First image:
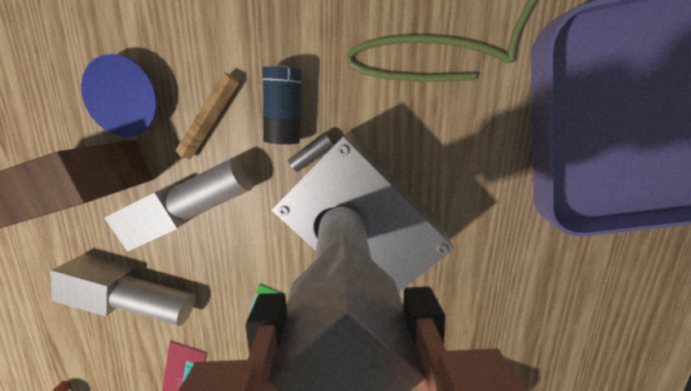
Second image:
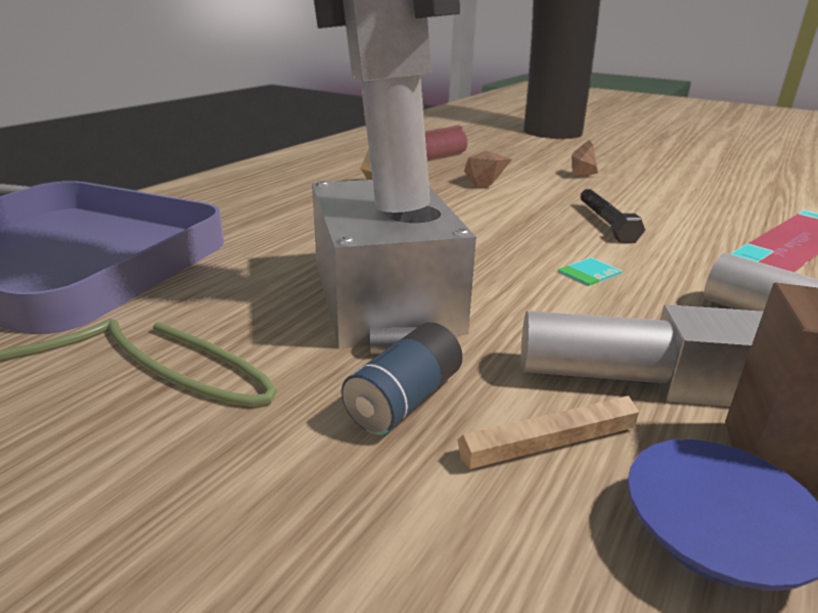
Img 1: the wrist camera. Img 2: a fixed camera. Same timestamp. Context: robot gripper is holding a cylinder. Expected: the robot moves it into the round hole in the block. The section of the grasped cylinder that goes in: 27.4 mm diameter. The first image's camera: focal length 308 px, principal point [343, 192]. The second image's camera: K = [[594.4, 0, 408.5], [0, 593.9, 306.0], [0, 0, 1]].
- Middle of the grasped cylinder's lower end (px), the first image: [341, 228]
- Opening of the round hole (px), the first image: [335, 228]
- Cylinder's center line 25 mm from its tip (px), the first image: [342, 245]
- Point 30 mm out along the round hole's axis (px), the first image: [328, 249]
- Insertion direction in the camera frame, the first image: [0.10, -0.27, 0.96]
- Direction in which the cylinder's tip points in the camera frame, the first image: [-0.02, -0.26, 0.97]
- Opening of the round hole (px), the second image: [413, 213]
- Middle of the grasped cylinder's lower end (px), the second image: [402, 203]
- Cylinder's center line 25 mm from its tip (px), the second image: [397, 153]
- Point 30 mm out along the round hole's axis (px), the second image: [414, 153]
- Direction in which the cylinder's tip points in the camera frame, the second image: [0.09, 0.90, 0.43]
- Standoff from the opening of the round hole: 4.6 mm
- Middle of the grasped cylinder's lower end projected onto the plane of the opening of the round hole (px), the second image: [402, 212]
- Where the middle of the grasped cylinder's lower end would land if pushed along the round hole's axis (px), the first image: [342, 225]
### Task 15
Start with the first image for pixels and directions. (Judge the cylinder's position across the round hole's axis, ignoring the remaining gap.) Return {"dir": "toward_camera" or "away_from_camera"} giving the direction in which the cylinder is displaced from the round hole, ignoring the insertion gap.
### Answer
{"dir": "toward_camera"}
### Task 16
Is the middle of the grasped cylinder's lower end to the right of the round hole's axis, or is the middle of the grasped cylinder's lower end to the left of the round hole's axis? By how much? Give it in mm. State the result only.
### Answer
3.8 mm right
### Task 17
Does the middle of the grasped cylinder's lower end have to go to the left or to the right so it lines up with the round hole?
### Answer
Left
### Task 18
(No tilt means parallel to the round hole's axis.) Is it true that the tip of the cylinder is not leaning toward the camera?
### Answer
Yes
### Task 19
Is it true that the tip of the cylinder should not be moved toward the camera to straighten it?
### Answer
No
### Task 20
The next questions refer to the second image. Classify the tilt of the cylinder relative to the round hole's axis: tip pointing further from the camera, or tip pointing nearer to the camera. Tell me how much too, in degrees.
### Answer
3° nearer
